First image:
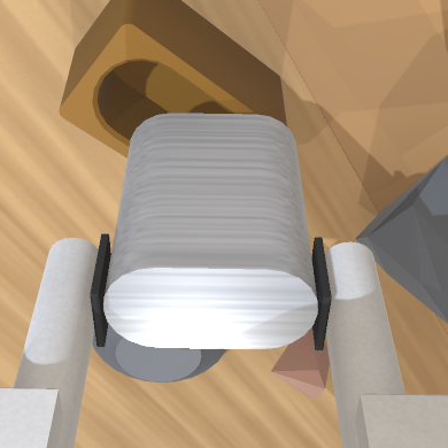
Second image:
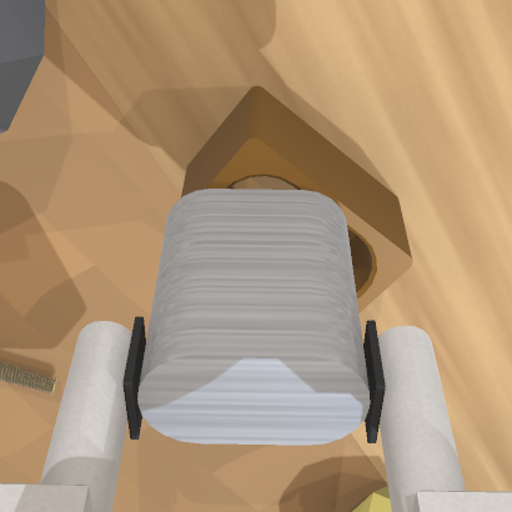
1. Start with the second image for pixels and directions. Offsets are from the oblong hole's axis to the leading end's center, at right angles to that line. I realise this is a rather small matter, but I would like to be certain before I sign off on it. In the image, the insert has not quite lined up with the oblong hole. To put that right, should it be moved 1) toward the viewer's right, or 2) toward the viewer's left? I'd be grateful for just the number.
1
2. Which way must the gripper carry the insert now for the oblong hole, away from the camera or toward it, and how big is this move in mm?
Away from the camera, 5 mm.
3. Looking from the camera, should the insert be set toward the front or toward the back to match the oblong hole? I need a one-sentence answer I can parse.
It should be set toward the back.
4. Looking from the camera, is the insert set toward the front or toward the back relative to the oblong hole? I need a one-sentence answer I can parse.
It is set toward the front.
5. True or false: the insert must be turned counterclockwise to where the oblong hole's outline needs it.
False
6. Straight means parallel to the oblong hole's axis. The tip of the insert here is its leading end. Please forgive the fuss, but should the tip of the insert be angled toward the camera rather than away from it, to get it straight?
No
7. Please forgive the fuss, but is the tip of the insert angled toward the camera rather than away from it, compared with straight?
Yes
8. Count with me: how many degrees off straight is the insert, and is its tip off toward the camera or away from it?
2 degrees, toward the camera.
